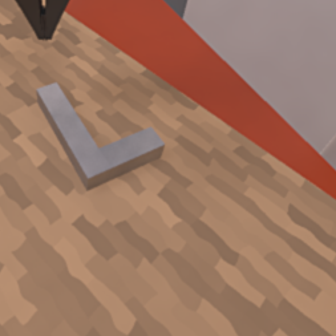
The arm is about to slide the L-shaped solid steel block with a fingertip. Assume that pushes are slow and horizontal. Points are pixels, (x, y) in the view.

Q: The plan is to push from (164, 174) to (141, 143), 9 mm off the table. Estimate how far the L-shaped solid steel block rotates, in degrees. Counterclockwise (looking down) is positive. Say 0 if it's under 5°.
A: 16
